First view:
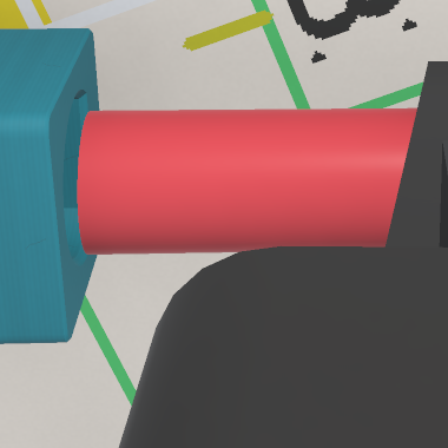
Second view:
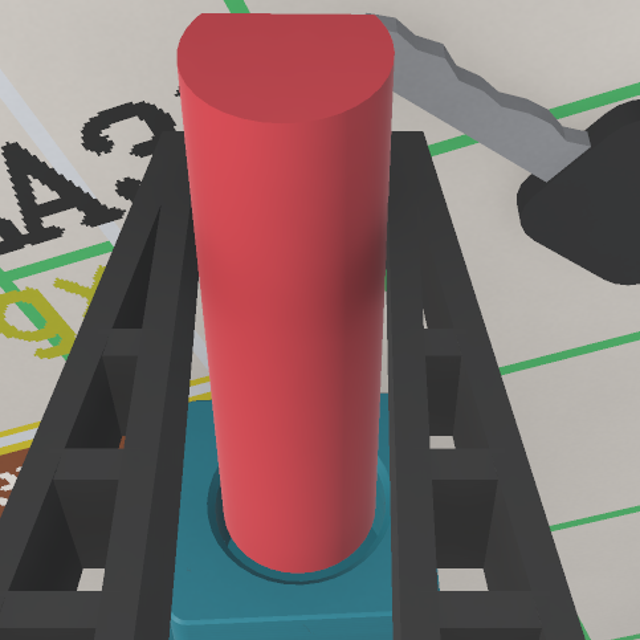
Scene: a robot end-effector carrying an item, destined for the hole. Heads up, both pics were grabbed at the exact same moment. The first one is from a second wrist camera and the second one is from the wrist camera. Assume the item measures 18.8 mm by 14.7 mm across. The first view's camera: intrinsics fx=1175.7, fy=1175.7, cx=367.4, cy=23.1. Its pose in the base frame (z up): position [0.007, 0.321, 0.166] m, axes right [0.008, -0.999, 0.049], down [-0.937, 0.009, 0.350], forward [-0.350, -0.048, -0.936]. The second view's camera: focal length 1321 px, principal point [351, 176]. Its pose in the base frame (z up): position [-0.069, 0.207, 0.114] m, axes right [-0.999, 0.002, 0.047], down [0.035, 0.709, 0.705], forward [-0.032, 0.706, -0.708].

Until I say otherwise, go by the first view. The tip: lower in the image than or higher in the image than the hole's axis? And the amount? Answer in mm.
lower, 0.7 mm

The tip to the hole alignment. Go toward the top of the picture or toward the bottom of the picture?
up

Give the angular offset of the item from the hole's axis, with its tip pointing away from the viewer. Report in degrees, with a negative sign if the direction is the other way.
-1

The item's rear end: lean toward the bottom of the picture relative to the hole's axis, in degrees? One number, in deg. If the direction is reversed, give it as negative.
0

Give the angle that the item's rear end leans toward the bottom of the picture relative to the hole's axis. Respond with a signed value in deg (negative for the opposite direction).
0

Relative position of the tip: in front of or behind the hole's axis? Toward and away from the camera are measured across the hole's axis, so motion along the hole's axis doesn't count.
in front

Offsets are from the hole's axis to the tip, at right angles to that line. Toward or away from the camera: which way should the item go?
Away from the camera

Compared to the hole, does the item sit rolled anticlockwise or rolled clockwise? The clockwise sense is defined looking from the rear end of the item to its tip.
clockwise

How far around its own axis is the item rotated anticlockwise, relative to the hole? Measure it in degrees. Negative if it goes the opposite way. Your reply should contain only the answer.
-3
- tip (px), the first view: [90, 182]
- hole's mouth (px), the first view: [81, 177]
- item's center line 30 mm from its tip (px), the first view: [318, 179]
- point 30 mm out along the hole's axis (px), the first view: [307, 173]
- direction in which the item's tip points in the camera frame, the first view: [-1.00, 0.00, -0.07]
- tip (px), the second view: [299, 504]
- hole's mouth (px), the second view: [300, 498]
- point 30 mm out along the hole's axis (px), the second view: [292, 351]
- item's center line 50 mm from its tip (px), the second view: [291, 221]
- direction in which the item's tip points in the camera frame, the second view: [-0.01, 0.72, 0.69]
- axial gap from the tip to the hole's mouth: 1.4 mm
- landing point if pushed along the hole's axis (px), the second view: [300, 510]
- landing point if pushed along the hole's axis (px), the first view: [79, 182]

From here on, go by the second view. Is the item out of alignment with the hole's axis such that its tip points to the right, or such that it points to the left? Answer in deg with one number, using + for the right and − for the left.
-1
